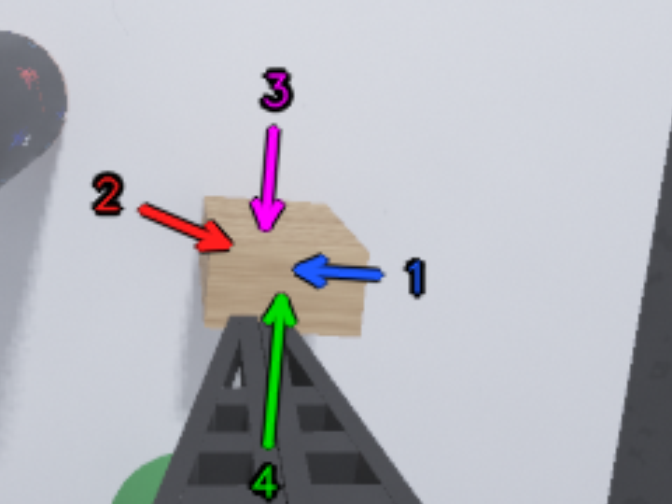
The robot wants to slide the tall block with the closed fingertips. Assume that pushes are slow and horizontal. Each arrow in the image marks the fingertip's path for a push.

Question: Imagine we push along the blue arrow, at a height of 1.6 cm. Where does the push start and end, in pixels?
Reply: From [378, 275] to [299, 269]

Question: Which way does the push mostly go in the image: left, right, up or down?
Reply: left

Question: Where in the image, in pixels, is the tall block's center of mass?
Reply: [272, 257]

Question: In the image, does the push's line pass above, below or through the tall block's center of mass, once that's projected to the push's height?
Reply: Below it

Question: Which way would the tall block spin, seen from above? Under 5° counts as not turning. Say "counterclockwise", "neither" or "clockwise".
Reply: clockwise
